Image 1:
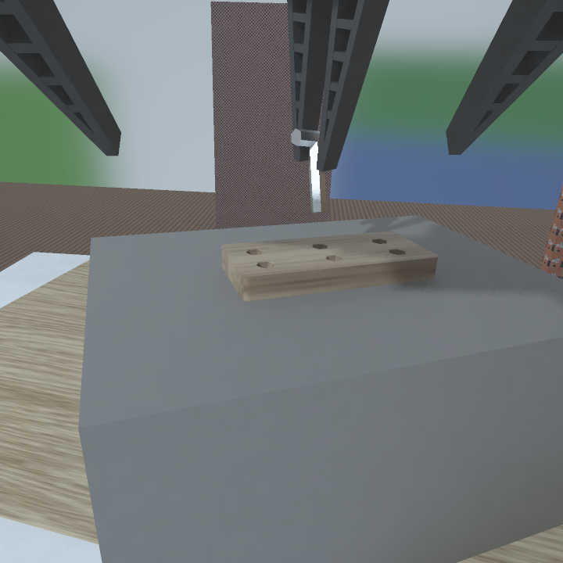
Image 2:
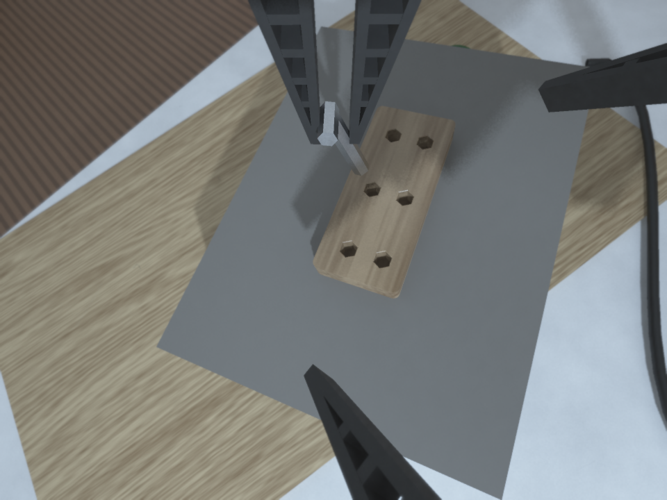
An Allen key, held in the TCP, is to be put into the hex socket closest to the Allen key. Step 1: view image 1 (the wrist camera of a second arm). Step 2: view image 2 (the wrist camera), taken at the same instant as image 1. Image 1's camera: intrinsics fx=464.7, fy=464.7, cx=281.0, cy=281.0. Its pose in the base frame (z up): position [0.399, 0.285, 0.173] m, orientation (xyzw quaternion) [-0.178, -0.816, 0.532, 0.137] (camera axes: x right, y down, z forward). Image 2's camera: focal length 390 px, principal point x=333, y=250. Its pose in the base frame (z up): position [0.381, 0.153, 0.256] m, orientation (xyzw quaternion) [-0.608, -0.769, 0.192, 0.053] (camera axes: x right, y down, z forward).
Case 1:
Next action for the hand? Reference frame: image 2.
Tilt the Allen key's top 16 degrees right and 8 degrees closer to the camera, pivoting on its tip. Turn it 21 degrees clockwise, as seen from its top. Shift the Allen key 3.1 mm right and 1.7 mm closer to the camera. Then push it straight in.
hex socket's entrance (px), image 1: x=320, y=246
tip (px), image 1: x=319, y=213
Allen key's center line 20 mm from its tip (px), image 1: x=316, y=164
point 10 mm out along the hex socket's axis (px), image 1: x=321, y=223
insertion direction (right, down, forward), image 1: [-0.03, 0.92, 0.40]
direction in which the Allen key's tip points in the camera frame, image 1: [0.06, 0.99, 0.11]
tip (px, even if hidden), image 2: x=361, y=169
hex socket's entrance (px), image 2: x=372, y=189
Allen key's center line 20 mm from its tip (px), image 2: x=341, y=136
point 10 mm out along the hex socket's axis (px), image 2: x=370, y=176
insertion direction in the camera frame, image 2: [0.15, 0.36, 0.92]
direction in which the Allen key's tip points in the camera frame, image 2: [0.42, 0.44, 0.79]
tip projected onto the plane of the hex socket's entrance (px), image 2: x=364, y=187
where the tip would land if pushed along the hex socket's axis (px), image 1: x=317, y=243
